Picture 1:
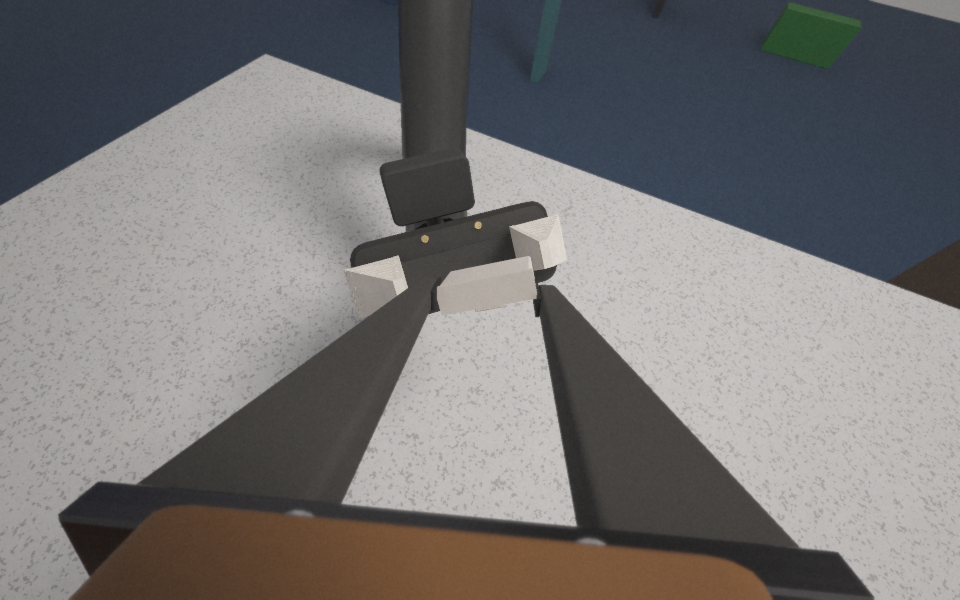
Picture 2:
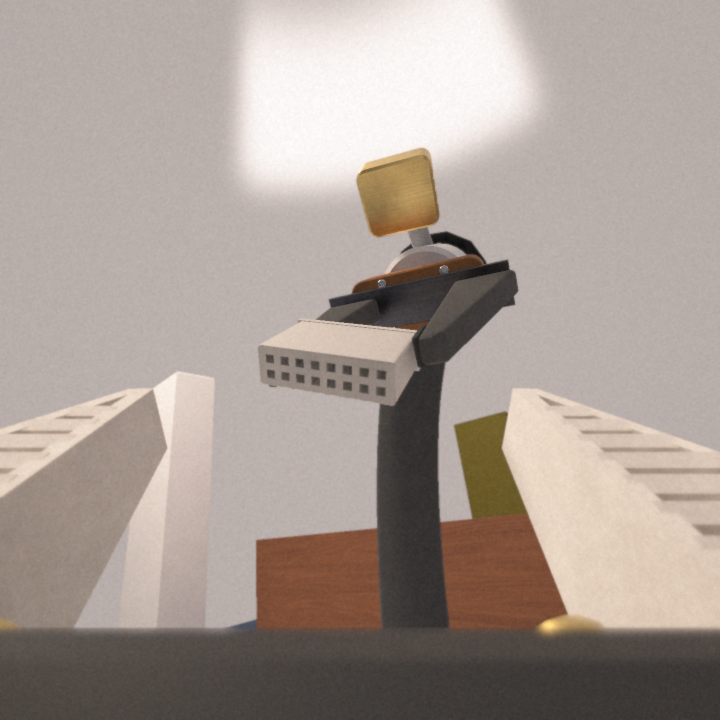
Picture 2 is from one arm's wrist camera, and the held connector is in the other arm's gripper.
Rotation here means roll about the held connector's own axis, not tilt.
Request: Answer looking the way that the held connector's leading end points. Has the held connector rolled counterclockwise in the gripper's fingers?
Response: yes
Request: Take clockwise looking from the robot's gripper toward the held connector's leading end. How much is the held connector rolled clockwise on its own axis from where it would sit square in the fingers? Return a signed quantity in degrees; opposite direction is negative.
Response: -15.6
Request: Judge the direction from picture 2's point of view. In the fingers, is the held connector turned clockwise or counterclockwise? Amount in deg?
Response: clockwise, 15.6 deg
